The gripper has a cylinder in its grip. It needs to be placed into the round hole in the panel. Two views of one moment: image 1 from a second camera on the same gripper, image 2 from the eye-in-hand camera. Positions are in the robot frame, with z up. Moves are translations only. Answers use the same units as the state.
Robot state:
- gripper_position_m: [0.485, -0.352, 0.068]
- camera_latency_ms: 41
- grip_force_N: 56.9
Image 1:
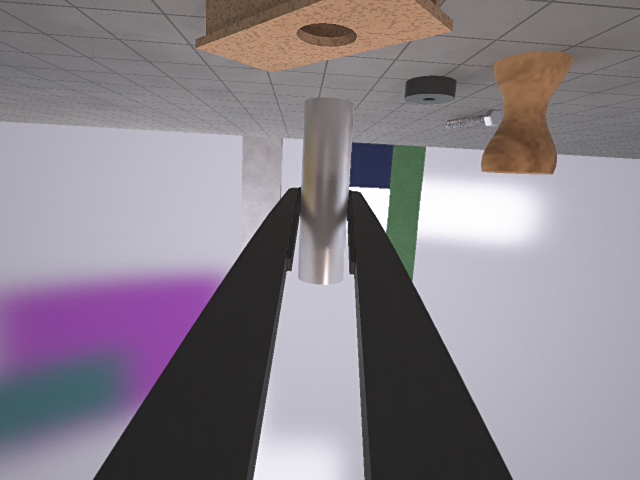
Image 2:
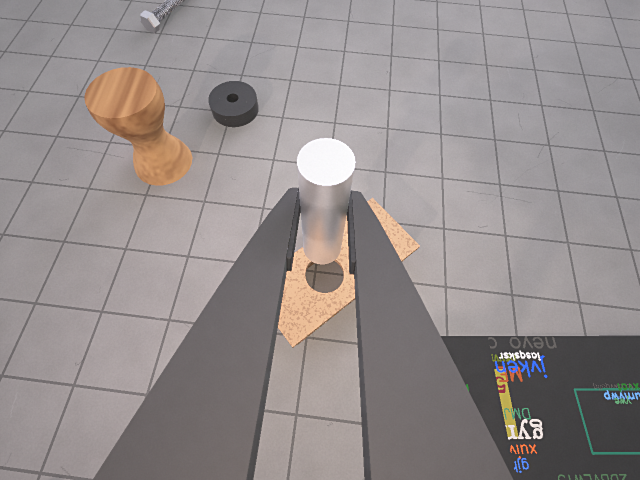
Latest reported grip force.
56.9 N

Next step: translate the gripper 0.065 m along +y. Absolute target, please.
[0.485, -0.287, 0.068]
